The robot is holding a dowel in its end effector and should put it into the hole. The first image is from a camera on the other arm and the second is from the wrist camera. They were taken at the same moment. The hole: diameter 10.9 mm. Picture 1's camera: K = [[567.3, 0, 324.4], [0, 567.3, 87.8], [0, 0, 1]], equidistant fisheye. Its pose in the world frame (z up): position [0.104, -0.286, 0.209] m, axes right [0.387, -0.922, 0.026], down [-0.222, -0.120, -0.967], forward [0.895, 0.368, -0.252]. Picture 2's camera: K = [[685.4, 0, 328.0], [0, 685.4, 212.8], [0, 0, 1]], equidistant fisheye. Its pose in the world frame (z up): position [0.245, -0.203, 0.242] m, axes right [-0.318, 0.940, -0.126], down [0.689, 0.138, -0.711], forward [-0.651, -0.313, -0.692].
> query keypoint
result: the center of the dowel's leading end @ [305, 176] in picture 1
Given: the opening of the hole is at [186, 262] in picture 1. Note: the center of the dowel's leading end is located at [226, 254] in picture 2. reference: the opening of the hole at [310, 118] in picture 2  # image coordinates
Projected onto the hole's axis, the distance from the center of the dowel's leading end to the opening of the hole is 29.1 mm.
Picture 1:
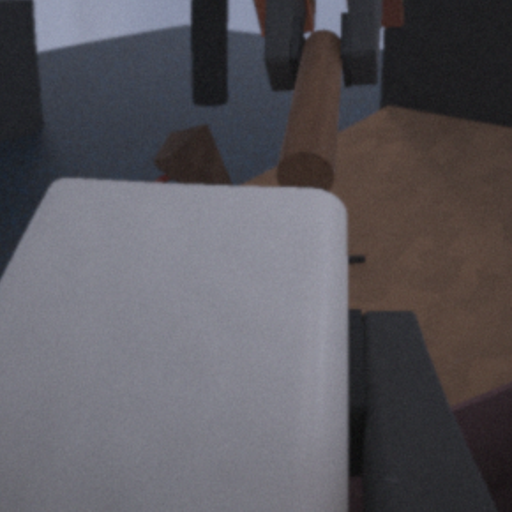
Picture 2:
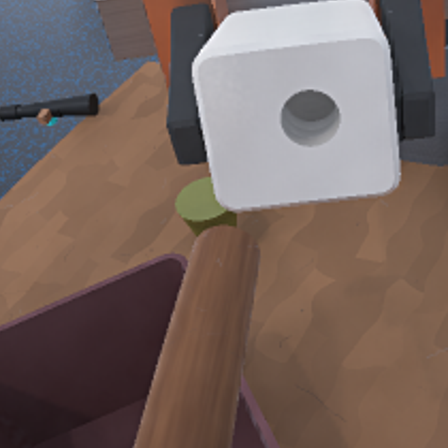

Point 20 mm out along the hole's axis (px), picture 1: [212, 163]
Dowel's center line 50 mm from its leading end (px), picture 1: [322, 57]
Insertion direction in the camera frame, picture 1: [-0.02, 0.54, -0.84]
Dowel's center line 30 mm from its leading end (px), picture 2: [193, 399]
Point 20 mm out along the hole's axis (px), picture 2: [308, 159]
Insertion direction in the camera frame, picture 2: [-0.01, -0.44, 0.90]
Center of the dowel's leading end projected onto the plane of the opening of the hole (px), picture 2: [245, 178]
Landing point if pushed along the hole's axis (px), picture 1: [295, 312]

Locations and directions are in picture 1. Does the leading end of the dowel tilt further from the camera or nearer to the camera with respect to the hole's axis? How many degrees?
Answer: Nearer, 4°

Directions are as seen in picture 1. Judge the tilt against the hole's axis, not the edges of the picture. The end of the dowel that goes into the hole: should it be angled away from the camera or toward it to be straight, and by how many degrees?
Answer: Away from the camera, 4°

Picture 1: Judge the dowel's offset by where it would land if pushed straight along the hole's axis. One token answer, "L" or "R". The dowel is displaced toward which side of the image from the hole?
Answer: R

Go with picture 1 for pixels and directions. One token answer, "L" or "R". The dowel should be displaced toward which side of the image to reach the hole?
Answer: L

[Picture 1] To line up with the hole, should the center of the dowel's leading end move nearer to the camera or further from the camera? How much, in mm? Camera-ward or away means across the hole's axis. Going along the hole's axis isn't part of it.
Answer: Nearer, 7 mm

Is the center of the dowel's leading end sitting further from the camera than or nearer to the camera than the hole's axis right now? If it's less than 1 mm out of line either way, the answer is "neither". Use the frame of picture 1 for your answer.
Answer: Further

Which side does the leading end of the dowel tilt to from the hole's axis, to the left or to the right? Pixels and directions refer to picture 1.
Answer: Left

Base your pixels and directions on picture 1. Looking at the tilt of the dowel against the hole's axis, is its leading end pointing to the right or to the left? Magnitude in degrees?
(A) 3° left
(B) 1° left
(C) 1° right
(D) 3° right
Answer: A

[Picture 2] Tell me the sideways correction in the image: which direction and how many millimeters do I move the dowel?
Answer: Right, 10 mm

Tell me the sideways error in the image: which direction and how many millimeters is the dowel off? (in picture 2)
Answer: Left, 10 mm
